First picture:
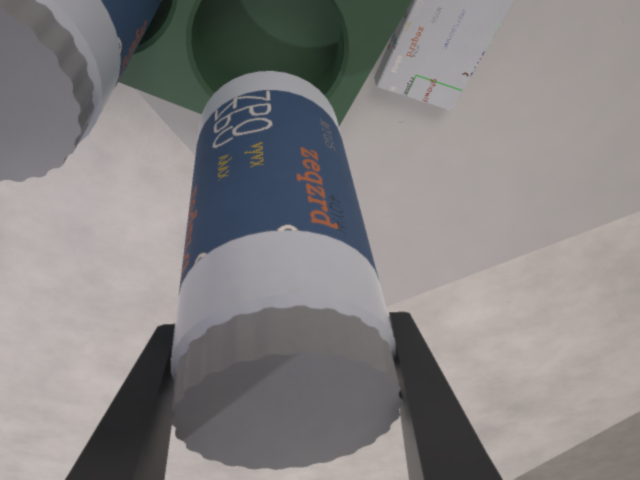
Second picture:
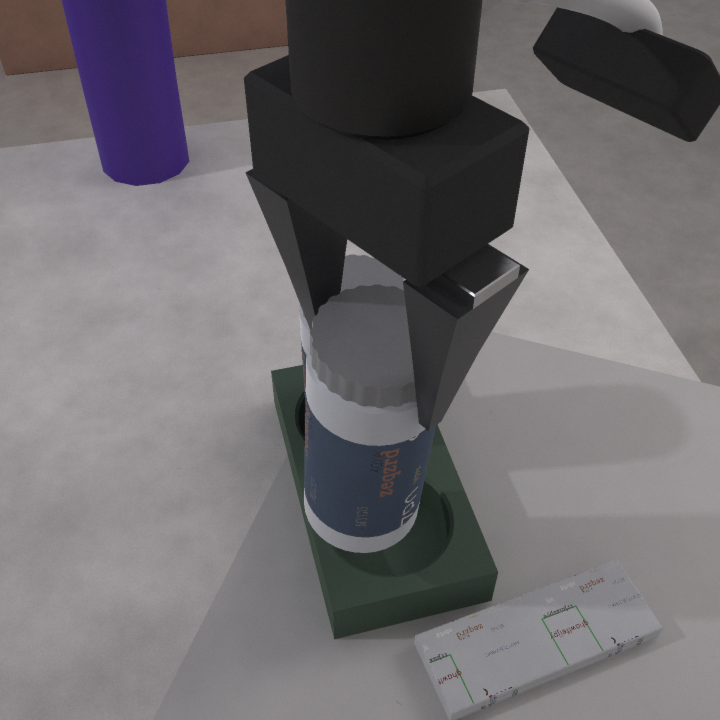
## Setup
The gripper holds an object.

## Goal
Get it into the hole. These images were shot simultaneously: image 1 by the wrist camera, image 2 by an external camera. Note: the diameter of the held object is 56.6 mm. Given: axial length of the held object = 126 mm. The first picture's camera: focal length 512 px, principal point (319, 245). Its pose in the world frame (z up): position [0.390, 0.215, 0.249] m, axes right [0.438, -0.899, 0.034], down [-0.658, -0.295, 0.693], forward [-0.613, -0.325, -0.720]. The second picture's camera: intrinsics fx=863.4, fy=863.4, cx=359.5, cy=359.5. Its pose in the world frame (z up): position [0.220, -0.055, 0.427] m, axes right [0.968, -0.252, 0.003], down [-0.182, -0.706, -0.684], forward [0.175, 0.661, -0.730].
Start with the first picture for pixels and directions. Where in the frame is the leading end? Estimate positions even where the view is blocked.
(269, 134)

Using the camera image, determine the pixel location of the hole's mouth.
(268, 51)

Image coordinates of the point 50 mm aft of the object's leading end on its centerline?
(275, 212)

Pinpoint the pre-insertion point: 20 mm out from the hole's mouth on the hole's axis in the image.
(266, 72)

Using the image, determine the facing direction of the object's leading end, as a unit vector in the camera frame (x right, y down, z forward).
[-0.11, -0.68, 0.72]

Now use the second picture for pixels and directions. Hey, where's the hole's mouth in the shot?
(388, 518)

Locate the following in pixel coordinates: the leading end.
(361, 503)

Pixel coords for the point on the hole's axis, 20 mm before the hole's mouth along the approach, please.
(389, 497)

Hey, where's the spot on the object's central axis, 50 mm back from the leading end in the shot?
(367, 445)

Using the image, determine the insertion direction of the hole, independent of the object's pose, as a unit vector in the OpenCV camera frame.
[0.00, 0.68, 0.73]

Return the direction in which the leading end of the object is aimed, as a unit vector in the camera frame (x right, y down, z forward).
[-0.06, 0.64, 0.76]

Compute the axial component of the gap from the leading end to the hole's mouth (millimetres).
35 mm

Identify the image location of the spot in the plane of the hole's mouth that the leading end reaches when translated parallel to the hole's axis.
(360, 540)

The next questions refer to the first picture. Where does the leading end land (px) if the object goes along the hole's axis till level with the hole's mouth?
(272, 94)

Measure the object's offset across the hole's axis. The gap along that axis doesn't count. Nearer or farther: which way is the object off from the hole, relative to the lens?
Farther

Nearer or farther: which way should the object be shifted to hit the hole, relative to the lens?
Nearer

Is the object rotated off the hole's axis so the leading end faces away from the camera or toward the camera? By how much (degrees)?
away, 1 degree

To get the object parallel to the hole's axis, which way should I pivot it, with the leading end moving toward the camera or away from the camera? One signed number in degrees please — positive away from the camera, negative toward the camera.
-1

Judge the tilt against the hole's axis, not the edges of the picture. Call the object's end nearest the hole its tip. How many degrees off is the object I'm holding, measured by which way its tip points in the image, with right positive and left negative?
-4°

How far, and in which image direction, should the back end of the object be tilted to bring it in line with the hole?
4° to the left

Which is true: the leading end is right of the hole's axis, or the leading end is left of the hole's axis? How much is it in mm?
right, 3 mm
